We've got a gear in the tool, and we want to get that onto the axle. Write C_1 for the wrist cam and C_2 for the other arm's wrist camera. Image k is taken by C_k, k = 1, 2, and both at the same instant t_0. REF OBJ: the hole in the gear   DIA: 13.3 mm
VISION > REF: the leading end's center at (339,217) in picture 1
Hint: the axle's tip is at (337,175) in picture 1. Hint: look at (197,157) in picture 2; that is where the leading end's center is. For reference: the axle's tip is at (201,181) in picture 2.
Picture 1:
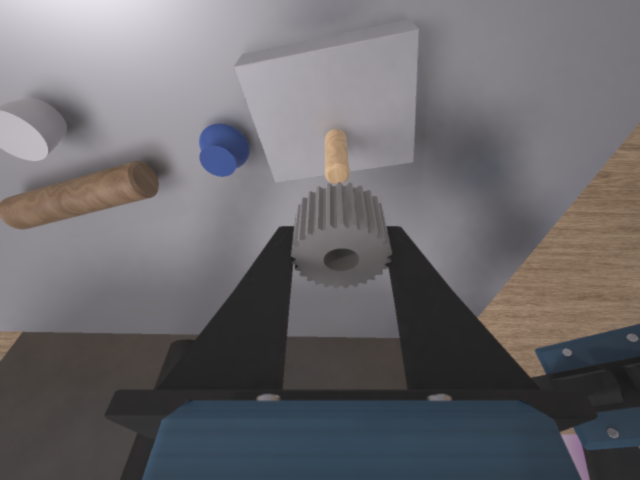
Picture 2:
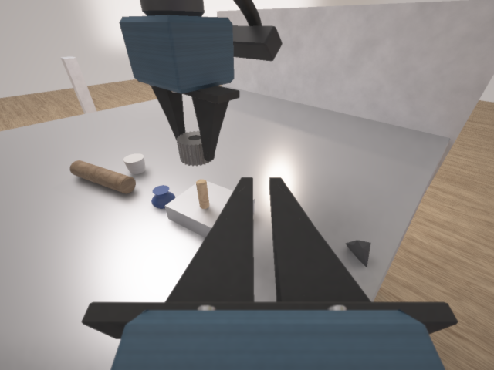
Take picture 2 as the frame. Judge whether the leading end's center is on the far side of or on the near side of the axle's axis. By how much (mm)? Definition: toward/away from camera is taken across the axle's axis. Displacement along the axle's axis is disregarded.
0.2 mm to the far side
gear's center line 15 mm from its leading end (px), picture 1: (340,244)
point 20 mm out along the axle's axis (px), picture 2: (198,166)
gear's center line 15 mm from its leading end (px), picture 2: (196,144)
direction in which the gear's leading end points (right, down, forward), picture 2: [-0.01, 0.82, 0.58]
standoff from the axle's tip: 31.5 mm
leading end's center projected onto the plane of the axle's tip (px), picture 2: (201,181)
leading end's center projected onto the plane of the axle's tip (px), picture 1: (337,175)
